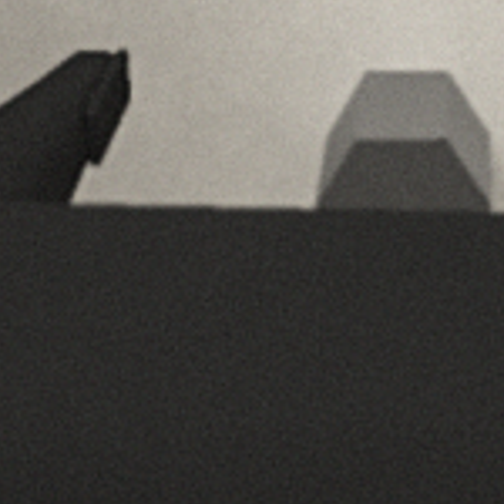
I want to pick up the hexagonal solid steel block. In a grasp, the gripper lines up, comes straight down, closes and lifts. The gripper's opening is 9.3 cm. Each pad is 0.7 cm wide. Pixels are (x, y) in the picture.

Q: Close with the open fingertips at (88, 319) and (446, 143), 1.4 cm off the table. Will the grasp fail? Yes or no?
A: Yes
